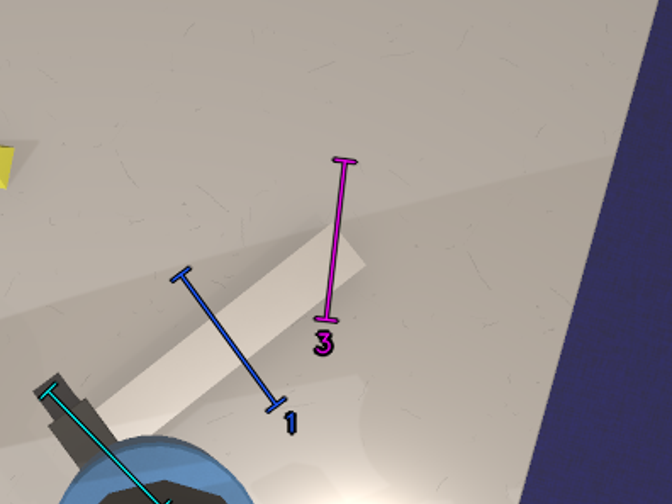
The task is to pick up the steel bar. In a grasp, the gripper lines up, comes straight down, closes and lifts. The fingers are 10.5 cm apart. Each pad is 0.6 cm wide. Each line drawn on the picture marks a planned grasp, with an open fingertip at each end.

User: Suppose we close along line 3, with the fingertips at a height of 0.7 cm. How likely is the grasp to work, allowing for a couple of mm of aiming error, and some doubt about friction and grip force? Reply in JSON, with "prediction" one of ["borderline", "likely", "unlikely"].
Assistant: {"prediction": "unlikely"}
